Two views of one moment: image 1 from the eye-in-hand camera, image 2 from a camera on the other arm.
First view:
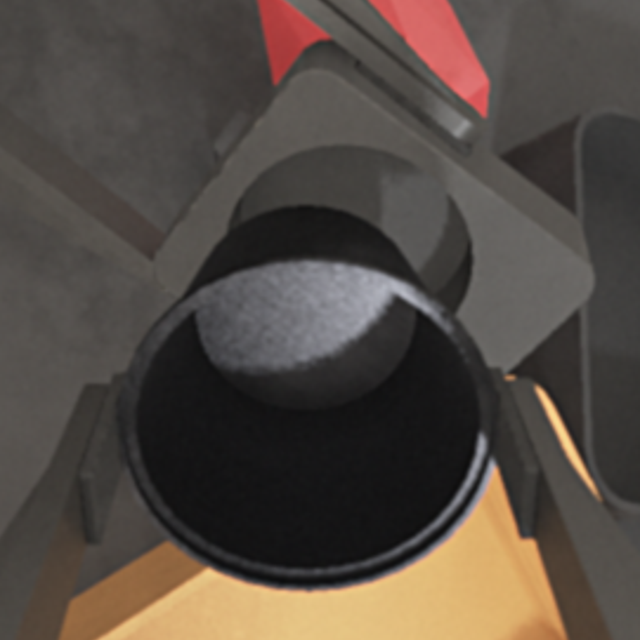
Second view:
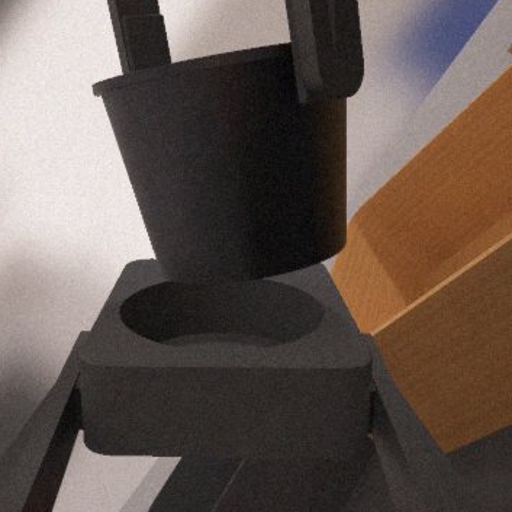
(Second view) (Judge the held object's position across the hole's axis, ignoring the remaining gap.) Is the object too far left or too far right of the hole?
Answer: right

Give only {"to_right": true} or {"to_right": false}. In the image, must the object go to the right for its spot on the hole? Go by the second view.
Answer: {"to_right": false}

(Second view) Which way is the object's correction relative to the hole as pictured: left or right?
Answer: Left

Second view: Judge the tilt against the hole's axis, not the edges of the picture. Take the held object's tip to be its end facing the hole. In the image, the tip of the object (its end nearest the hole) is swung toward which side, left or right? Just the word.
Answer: right

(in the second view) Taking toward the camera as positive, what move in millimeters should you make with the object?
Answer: -3 mm

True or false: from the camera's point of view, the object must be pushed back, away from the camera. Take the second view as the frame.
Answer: True

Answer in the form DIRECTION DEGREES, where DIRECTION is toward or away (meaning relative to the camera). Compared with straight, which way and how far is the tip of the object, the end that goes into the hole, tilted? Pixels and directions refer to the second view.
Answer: toward 2

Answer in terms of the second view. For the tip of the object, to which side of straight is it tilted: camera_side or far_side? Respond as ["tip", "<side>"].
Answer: ["tip", "camera_side"]
